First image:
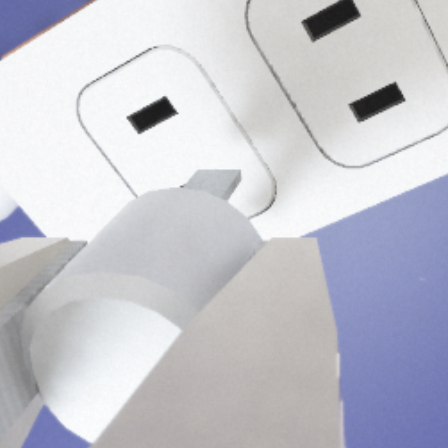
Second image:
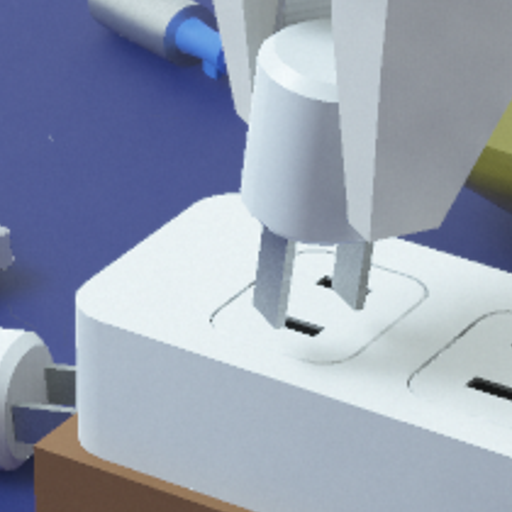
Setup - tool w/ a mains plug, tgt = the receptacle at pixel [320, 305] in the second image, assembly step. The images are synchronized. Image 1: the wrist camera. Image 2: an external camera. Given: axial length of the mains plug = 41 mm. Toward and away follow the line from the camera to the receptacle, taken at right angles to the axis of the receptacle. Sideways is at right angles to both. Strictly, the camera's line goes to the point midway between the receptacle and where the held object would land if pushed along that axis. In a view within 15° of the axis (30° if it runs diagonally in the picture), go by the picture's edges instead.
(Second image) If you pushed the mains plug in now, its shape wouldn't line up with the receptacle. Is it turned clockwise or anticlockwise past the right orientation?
It's turned clockwise past it.

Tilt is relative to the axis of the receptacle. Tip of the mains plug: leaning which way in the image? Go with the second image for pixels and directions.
Left

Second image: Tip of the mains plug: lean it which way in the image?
Right

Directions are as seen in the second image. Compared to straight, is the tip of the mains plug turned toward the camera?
No

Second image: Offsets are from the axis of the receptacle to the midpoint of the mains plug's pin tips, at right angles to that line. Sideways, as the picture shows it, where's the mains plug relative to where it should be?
Too far left

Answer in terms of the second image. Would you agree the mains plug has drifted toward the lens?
Yes

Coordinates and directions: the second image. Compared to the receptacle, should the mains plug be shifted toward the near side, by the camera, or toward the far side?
Toward the far side, 11.0 mm.
